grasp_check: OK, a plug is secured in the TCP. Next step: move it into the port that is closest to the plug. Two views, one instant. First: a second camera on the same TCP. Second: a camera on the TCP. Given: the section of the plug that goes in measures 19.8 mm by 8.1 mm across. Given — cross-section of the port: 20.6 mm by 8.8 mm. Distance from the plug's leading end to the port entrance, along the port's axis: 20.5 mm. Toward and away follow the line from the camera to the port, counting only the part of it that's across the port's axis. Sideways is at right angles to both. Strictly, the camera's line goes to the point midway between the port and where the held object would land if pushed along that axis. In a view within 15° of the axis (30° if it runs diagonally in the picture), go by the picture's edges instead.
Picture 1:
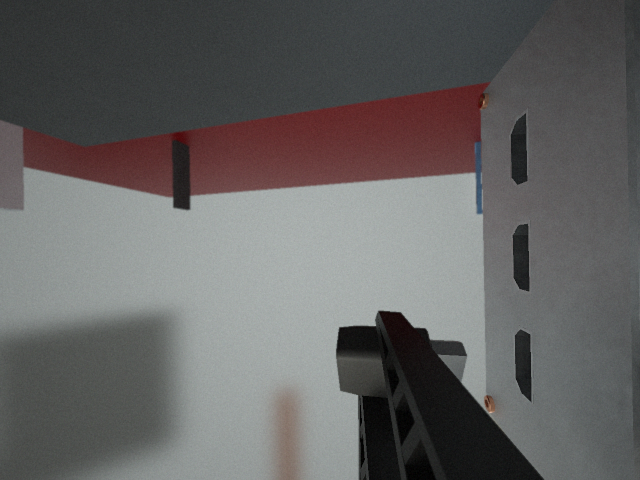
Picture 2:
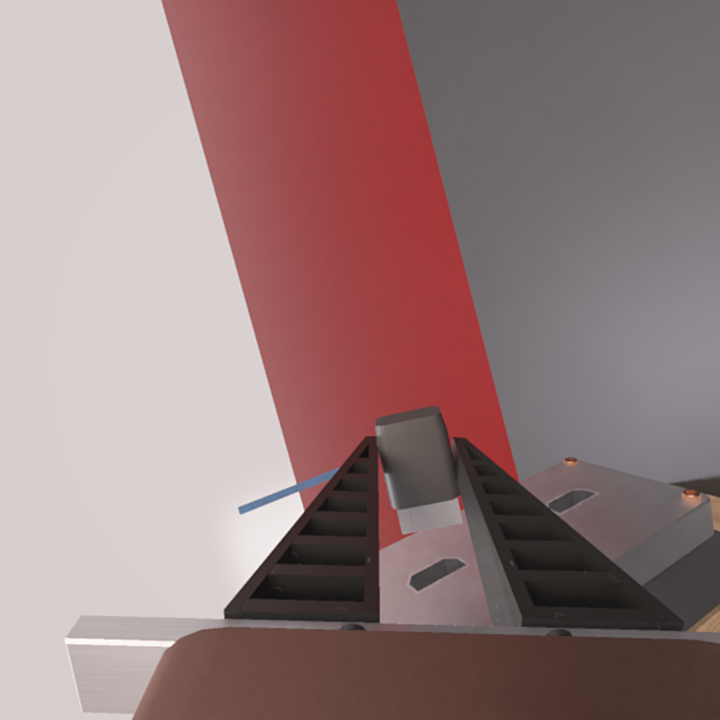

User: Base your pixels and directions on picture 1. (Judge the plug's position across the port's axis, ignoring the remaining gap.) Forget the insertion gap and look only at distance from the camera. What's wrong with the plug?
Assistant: Too close to the camera.

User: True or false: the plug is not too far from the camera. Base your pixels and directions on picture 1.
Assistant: True
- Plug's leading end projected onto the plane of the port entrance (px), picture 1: [532, 370]
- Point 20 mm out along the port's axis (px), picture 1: [455, 359]
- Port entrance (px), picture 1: [522, 362]

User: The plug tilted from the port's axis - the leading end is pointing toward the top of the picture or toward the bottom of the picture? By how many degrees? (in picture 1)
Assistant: 1 degree down
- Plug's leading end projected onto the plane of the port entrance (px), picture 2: [442, 578]

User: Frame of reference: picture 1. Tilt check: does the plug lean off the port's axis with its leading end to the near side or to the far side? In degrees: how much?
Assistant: 2 degrees to the near side

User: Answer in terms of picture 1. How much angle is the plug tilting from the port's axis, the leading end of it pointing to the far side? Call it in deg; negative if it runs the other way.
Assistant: -2
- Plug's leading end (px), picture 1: [459, 366]
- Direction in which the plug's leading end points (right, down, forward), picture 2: [0.23, 0.97, 0.12]
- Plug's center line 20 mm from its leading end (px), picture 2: [418, 466]
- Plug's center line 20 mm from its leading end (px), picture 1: [392, 362]
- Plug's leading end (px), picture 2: [431, 523]
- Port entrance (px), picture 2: [435, 572]

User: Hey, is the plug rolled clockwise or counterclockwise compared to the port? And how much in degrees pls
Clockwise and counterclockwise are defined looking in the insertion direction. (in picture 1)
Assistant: 30 degrees clockwise

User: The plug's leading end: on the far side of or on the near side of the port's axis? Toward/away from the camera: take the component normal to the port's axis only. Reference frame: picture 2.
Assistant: Near side

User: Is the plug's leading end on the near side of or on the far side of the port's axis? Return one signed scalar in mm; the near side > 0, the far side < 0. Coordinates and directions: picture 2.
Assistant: +4.4

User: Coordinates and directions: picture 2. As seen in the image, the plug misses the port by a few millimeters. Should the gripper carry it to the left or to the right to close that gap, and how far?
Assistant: To the left, 2.1 mm

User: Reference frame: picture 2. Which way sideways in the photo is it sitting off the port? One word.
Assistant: right
